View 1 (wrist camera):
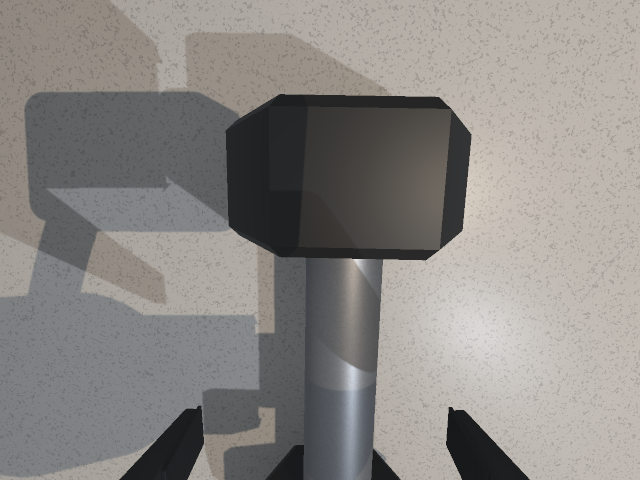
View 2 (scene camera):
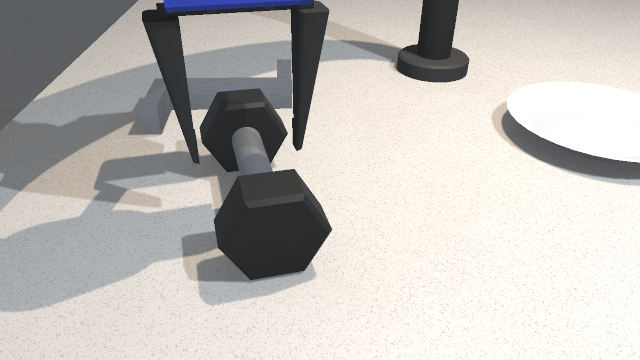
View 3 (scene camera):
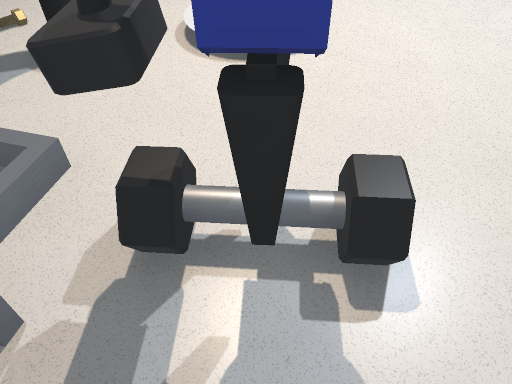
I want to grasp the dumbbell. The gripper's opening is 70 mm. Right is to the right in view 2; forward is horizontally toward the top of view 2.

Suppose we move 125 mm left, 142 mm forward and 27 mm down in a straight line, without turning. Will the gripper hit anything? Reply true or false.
true
